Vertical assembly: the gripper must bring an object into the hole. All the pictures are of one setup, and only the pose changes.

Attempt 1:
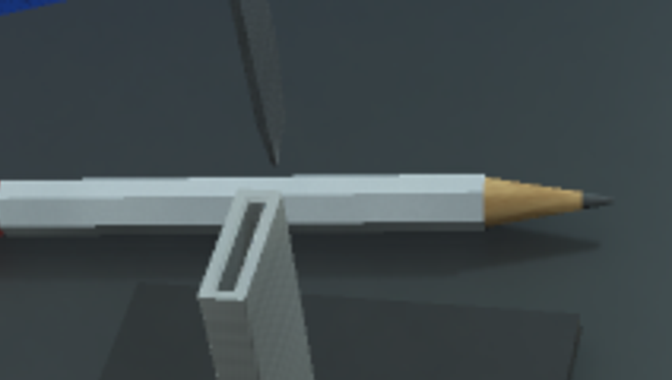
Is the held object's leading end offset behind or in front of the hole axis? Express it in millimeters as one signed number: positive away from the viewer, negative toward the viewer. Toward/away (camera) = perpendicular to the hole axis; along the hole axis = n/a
+2.2
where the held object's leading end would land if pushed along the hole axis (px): (292, 223)

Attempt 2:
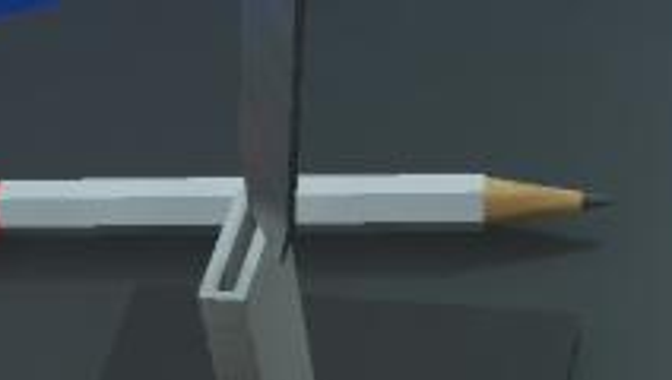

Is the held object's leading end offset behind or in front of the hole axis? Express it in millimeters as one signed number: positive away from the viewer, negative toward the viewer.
-2.7
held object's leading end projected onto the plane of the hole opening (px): (268, 250)
